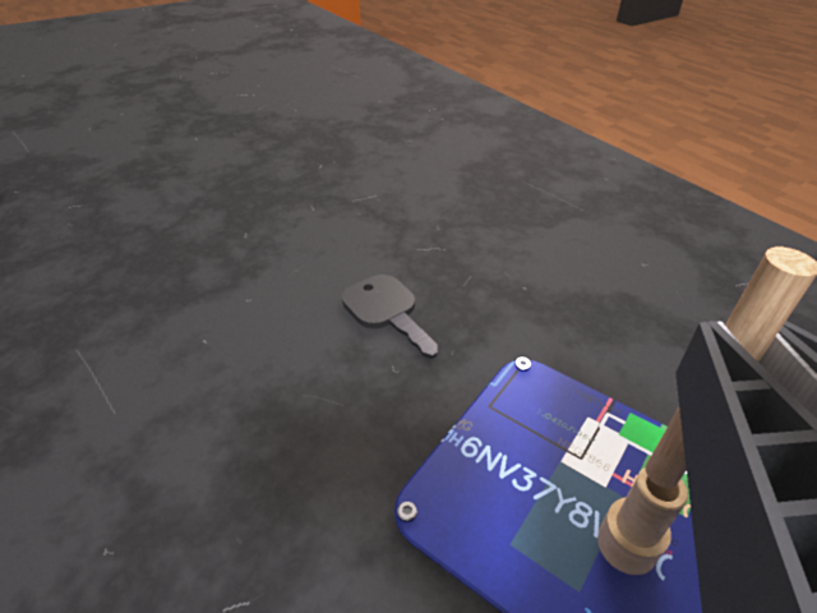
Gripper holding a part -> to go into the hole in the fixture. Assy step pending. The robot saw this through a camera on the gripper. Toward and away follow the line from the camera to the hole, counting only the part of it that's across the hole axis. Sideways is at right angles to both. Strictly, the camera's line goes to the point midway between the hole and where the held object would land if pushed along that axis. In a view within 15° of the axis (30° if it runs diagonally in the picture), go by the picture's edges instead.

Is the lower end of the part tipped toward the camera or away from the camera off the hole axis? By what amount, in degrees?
toward, 1.4°
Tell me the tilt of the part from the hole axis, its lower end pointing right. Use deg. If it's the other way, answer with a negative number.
-0.5
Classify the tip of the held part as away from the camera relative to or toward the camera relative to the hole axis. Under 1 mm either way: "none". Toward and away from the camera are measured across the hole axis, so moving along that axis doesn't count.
toward
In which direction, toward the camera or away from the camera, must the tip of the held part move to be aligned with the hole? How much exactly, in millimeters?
away, 2.5 mm
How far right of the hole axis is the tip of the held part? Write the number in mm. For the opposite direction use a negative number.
-1.4
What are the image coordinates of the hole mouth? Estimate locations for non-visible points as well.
(663, 486)
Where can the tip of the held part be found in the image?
(662, 473)
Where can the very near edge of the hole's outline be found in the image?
(656, 497)
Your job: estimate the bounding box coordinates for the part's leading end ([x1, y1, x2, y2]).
[645, 459, 679, 488]
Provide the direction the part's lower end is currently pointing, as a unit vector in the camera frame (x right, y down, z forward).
[-0.03, 0.76, 0.65]
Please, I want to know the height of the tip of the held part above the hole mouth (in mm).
6.9 mm
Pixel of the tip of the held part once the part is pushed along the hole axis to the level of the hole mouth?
(652, 490)
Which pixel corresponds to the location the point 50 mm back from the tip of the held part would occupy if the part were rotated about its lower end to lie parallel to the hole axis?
(769, 292)
